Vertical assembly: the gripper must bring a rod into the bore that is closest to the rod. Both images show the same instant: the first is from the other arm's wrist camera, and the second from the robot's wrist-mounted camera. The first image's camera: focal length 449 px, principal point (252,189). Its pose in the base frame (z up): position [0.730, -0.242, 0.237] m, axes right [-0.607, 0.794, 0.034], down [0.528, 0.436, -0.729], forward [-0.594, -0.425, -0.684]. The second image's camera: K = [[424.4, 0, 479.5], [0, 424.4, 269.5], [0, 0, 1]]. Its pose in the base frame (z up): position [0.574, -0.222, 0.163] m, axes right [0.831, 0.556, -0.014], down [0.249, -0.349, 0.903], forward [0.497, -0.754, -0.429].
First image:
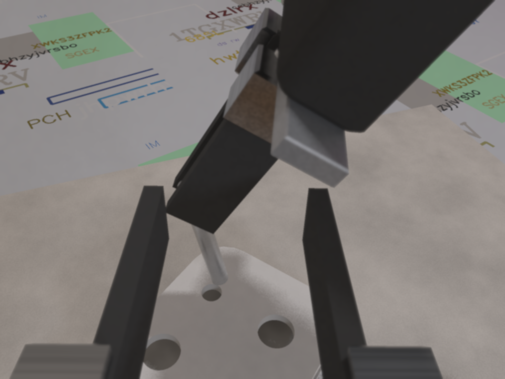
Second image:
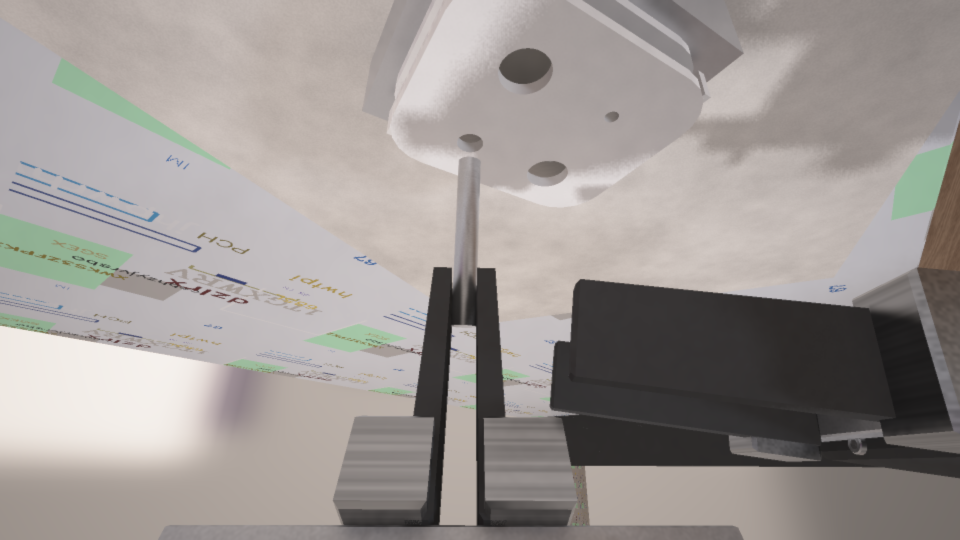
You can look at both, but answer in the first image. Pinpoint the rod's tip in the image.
(219,278)
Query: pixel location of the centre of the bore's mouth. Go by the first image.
(211,292)
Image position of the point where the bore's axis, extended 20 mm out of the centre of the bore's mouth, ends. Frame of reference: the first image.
(210,267)
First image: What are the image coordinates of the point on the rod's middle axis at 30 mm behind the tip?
(205,235)
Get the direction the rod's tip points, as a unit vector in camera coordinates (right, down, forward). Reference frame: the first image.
[0.16, 0.74, 0.66]
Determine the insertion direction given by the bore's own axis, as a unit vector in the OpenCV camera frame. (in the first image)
[-0.03, 0.73, 0.68]
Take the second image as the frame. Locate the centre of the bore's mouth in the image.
(470,143)
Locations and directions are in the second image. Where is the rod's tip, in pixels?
(469,162)
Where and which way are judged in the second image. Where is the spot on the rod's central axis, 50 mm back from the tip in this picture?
(464,299)
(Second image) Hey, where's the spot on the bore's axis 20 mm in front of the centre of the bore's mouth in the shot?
(468,186)
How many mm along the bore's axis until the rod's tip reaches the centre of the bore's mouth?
12.5 mm
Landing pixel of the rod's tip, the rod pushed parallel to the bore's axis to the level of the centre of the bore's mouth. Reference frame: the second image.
(470,135)
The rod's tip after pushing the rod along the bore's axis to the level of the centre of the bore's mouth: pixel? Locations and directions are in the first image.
(220,293)
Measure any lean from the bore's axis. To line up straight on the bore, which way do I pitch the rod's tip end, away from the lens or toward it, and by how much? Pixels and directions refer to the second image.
Away from the lens, 11.4°
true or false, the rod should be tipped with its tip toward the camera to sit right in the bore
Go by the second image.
false
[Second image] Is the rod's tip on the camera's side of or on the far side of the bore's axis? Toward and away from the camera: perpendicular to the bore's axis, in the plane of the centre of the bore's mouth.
camera's side
